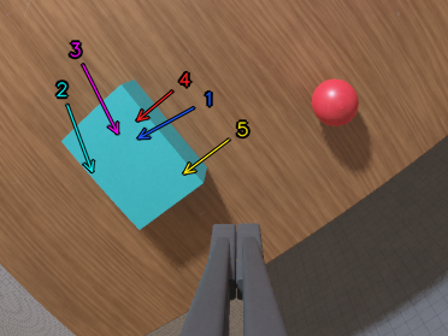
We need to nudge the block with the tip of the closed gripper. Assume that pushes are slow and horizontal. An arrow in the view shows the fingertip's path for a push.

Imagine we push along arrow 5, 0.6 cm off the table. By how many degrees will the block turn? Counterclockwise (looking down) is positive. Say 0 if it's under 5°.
-21

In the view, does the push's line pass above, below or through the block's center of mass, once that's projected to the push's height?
Below it

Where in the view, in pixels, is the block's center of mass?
[135, 154]

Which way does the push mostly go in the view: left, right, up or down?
left

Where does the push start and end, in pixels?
From [228, 139] to [184, 173]
